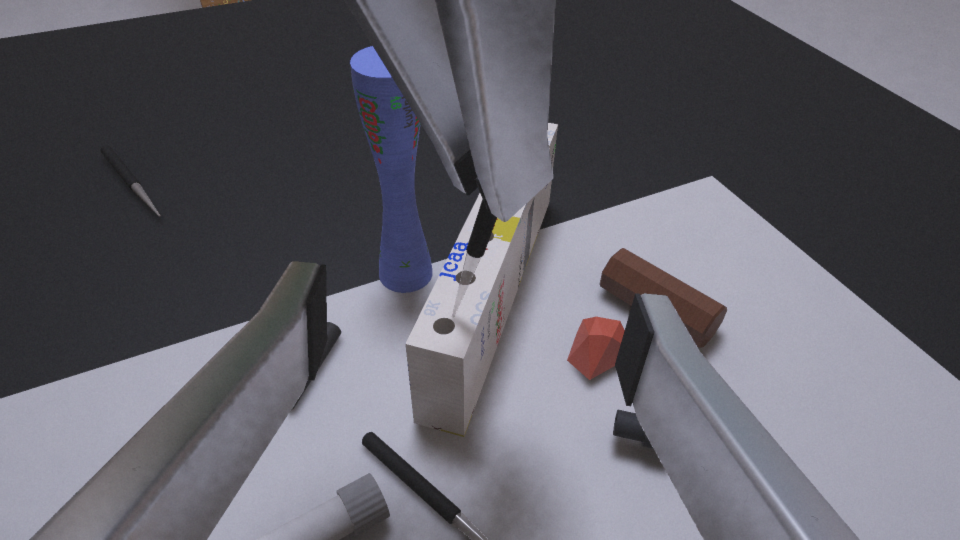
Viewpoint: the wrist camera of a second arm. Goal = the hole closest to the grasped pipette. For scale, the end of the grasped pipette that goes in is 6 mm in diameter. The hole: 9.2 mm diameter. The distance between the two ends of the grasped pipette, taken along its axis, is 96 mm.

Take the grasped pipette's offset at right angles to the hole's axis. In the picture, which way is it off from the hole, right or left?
right

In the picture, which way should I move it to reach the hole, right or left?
left

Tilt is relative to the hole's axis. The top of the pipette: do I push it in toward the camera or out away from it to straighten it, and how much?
Out away from the camera, 3 degrees

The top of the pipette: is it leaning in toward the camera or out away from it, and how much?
In toward the camera, 3 degrees

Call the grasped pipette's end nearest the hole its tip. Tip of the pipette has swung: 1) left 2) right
1

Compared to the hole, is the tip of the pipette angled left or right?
Left.

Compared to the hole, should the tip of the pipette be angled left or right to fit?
Right.

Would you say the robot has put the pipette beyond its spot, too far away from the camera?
Yes

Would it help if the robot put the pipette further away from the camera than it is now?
No

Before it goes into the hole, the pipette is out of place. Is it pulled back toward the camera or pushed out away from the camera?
Pushed out
